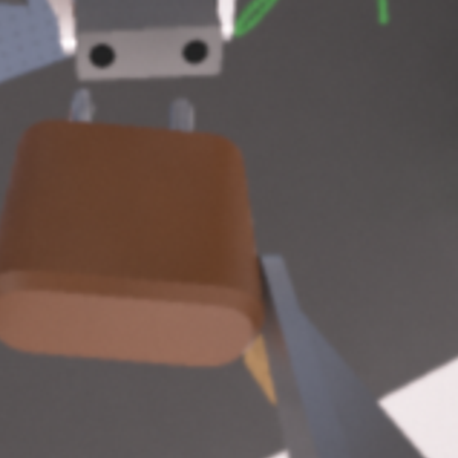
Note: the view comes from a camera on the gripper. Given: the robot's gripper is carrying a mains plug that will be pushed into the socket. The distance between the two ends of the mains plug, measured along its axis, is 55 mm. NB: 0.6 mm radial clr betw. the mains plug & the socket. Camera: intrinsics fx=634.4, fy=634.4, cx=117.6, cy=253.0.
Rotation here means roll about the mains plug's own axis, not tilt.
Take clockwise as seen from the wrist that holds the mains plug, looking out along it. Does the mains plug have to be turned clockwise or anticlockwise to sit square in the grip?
Anticlockwise

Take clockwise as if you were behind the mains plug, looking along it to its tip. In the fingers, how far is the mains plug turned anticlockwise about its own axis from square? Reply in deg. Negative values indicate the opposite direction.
-6
